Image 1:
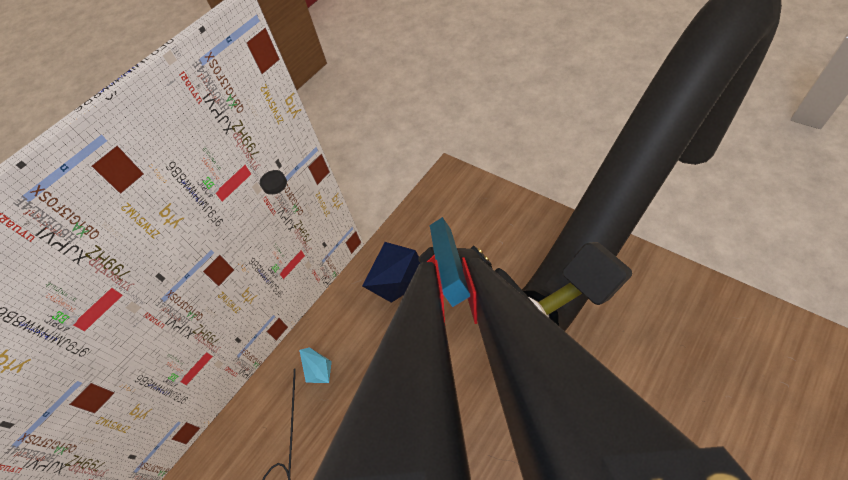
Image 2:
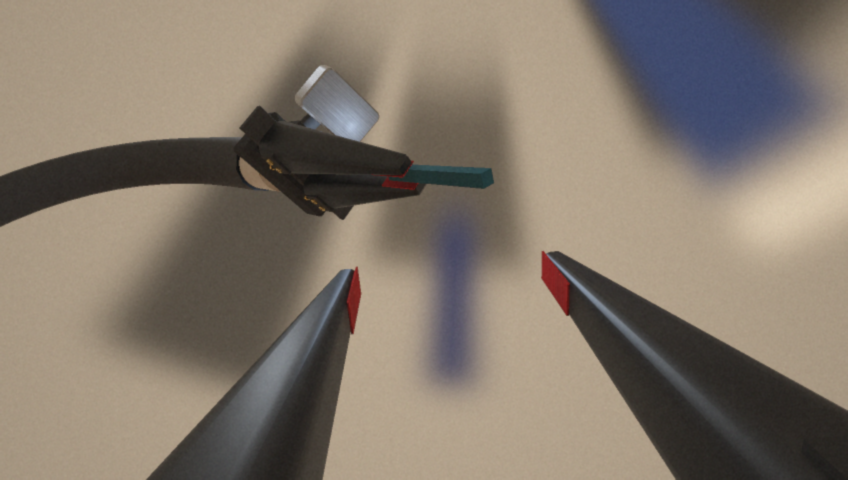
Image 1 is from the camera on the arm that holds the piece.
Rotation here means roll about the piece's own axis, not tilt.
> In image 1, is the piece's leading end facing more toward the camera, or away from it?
Away
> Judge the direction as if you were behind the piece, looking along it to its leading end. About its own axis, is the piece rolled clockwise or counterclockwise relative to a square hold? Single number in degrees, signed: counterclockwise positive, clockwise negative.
+29
